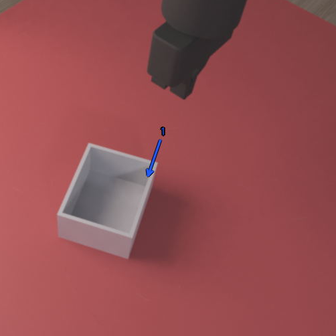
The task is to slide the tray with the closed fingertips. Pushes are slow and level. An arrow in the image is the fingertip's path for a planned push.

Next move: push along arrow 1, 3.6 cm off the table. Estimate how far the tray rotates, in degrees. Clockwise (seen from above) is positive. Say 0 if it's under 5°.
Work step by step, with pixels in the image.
The push goes from (160, 140) to (148, 175).
In the image, it goes mostly down.
The center of mass is at (107, 202). Projected to the push's height, it's at (108, 193).
The push's line passes right of the center of mass.
Pushing down, right of the center of mass, turns it clockwise.
Answer: 12
